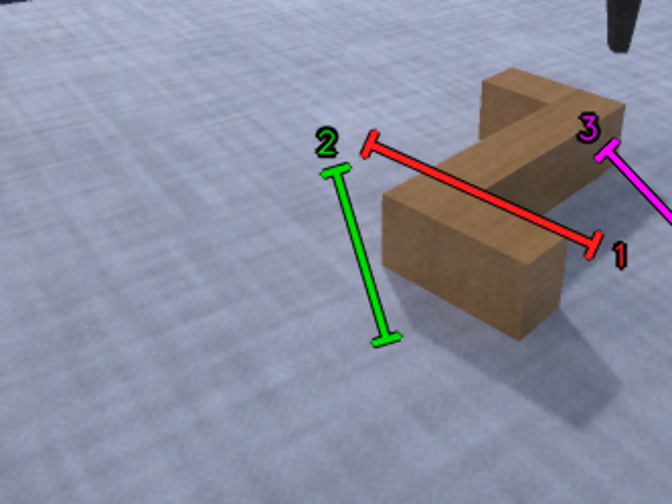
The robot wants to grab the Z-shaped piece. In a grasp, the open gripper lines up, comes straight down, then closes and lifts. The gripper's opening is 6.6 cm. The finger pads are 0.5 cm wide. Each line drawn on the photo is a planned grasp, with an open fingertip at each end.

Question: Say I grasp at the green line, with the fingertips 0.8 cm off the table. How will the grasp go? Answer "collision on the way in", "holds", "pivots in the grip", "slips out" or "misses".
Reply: misses
